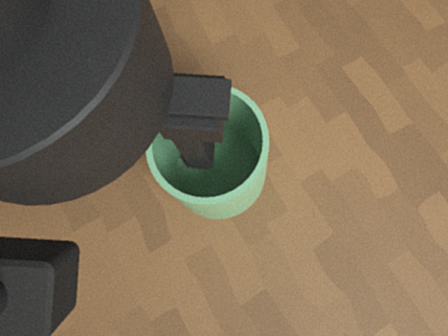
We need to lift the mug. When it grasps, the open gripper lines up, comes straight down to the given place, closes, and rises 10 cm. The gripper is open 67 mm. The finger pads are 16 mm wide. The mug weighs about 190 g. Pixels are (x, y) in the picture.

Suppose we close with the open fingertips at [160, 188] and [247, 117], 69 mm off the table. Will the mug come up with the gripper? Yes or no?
No
